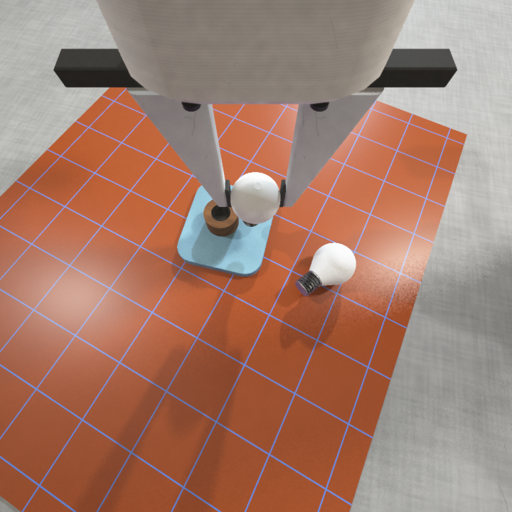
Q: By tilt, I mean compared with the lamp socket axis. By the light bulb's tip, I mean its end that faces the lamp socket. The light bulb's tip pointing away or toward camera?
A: away
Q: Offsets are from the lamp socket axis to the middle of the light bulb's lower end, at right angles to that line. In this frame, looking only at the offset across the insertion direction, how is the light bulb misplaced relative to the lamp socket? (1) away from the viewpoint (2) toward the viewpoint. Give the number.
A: 2
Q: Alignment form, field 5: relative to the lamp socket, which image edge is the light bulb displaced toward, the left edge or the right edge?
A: Right edge
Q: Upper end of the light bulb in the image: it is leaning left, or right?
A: right
